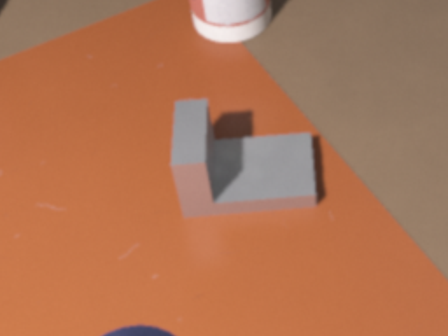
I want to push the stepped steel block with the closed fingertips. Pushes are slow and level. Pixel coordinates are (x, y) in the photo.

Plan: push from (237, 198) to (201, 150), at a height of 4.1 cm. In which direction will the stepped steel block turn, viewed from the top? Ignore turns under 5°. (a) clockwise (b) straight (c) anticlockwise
a
